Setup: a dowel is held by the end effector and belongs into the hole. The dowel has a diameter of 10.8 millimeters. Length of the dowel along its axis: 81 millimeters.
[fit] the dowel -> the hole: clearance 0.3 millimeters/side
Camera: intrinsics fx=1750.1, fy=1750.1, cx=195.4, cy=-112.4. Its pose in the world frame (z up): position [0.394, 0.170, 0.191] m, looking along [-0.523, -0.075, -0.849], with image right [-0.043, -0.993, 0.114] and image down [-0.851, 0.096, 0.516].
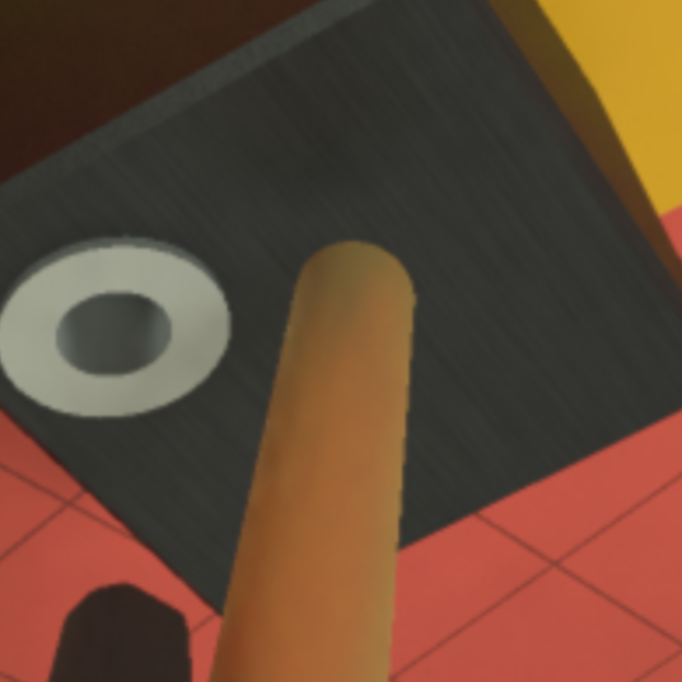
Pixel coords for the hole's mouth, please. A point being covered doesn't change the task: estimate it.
[113, 334]
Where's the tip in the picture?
[354, 296]
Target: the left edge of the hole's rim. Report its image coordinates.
[56, 345]
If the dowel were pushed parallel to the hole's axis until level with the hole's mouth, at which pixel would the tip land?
[337, 231]
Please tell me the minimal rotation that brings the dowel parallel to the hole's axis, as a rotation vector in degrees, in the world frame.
[14, -20, 0]
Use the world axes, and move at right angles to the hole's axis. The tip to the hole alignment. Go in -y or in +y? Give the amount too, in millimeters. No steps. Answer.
+y, 22 mm
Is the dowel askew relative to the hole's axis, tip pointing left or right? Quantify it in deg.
Right, 12 degrees
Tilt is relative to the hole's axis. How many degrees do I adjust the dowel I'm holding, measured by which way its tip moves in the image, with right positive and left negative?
-12°
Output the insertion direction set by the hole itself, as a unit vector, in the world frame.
[0.00, 0.00, -1.00]
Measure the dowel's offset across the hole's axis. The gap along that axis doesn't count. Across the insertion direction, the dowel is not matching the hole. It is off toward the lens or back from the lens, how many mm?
Toward the lens, 8 mm.
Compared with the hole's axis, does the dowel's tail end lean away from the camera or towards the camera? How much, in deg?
Towards, 22 degrees
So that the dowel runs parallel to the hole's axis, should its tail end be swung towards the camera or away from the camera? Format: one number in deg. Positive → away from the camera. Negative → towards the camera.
22
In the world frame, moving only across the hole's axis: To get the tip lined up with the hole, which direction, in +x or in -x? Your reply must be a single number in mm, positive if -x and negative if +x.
10
